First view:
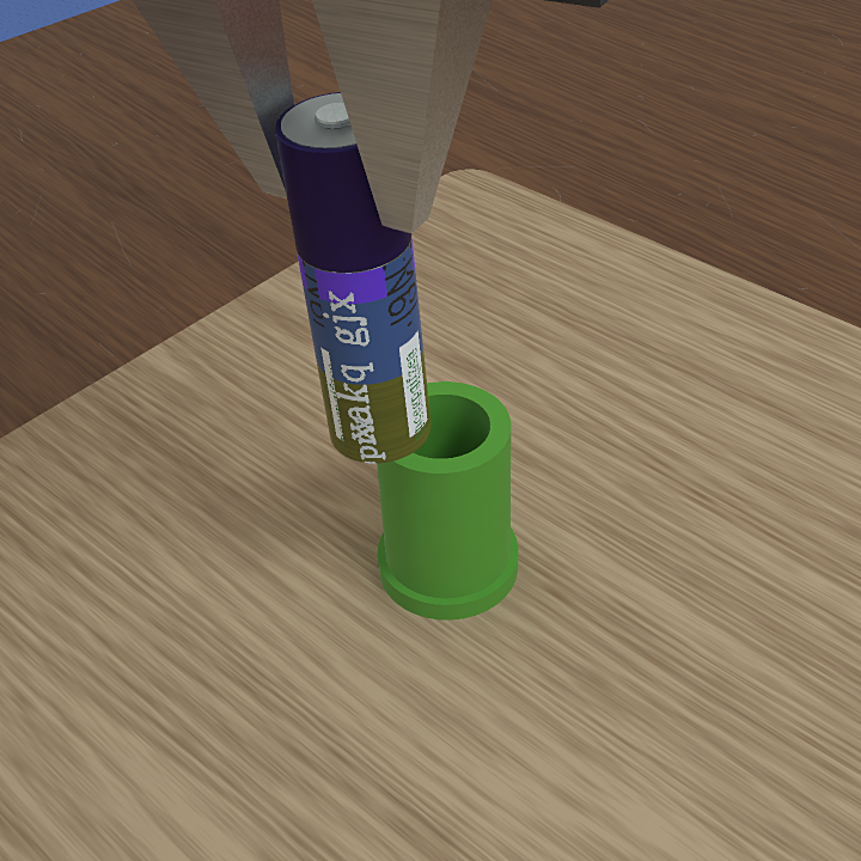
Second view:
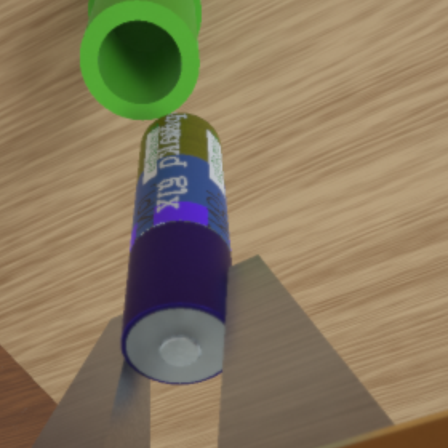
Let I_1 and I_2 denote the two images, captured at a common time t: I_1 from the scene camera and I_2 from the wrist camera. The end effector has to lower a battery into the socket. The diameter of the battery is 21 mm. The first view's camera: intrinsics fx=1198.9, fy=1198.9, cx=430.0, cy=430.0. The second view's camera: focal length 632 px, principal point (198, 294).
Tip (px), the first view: (380, 429)
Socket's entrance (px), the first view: (442, 425)
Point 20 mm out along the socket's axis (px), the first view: (439, 355)
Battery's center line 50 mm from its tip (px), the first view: (351, 221)
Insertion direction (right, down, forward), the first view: [0.04, 0.74, 0.67]
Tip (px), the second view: (180, 149)
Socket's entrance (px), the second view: (140, 64)
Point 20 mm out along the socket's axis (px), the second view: (136, 95)
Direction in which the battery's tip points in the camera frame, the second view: [-0.02, -0.67, 0.74]
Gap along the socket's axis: 14 mm
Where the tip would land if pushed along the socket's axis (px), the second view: (180, 126)
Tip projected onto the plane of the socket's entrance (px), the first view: (384, 476)

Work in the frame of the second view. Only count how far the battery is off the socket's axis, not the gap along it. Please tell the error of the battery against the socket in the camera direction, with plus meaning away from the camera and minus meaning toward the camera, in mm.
+17 mm

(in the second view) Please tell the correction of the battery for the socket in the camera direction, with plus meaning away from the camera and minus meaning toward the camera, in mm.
-17 mm

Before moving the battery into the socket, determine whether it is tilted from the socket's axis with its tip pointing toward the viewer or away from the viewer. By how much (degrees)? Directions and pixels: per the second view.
Toward, 2°

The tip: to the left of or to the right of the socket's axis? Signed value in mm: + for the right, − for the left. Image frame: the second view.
+11

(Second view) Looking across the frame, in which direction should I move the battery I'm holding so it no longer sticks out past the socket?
To the left.
